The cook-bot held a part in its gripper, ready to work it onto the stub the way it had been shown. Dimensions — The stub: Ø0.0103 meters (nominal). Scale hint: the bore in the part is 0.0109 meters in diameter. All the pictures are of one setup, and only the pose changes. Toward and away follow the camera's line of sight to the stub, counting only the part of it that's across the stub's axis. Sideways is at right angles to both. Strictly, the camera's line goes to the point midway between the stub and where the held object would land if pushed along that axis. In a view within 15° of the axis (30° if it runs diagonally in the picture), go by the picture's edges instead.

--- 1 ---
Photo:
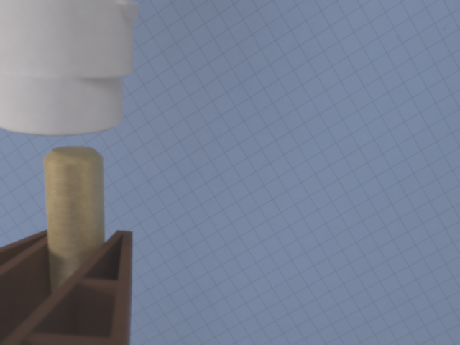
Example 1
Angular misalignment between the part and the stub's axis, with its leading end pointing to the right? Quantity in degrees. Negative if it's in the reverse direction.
1
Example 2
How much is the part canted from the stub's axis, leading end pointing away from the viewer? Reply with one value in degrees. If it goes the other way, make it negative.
7
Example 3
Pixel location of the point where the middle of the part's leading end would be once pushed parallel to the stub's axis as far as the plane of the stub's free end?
(63, 148)

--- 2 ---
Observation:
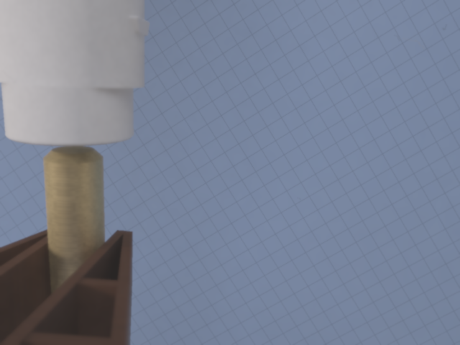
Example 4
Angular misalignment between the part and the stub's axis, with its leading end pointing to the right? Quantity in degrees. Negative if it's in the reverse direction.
0
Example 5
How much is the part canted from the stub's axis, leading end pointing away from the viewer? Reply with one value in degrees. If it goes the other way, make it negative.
0
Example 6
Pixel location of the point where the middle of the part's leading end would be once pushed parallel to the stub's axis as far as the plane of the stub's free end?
(73, 149)

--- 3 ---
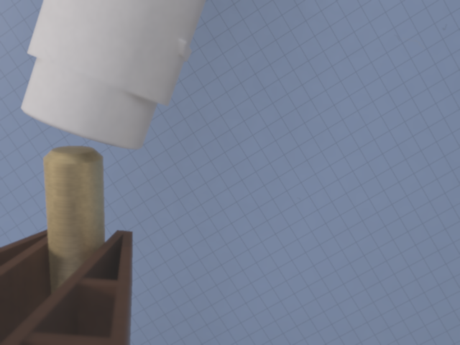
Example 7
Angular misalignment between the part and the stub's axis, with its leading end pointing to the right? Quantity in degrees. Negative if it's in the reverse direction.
-19
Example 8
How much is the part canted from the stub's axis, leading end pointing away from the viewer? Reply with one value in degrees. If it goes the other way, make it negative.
-1
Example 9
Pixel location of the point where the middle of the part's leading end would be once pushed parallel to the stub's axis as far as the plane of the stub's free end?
(85, 149)

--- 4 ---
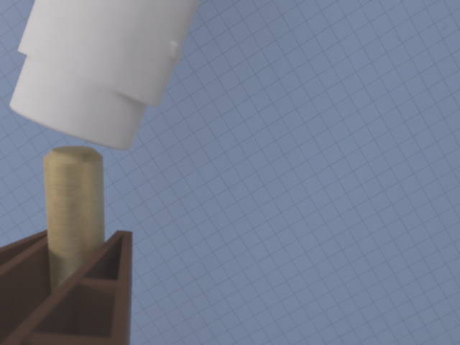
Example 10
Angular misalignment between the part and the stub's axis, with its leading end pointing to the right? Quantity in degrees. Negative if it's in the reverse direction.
-21
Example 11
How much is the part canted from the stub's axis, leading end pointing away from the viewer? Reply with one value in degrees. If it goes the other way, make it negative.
-1
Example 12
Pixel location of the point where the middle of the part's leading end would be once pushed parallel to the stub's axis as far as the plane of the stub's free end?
(74, 149)

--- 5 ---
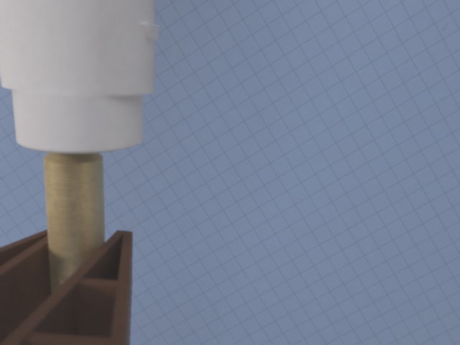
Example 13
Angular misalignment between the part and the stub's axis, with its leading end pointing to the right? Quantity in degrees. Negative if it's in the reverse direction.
1
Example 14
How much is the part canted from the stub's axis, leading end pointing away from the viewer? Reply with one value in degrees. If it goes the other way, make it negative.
2
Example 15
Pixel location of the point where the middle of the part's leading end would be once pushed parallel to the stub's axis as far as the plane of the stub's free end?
(83, 150)

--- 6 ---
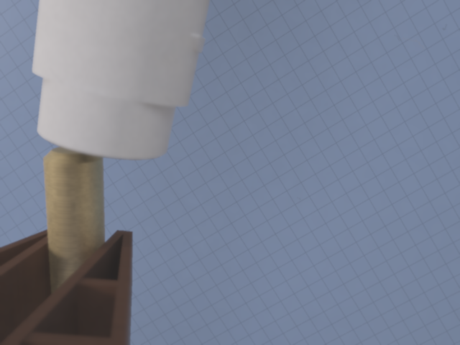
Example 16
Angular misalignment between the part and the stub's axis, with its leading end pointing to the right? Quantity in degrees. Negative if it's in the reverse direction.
-9
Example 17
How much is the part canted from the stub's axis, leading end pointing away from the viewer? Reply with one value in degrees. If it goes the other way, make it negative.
5
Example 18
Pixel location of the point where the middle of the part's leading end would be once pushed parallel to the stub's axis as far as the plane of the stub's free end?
(105, 155)

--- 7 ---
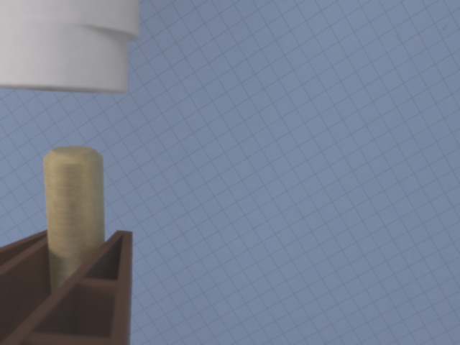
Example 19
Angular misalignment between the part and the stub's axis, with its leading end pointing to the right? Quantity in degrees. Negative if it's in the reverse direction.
-1
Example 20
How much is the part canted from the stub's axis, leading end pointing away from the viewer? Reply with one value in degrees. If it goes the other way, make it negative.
-6
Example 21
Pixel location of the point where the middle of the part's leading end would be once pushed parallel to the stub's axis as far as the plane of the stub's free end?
(65, 152)

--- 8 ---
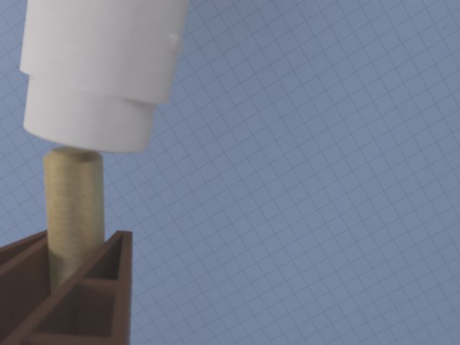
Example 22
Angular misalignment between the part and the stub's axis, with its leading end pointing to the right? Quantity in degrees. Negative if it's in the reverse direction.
-10
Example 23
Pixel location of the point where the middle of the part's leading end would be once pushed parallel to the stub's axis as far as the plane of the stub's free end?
(89, 150)
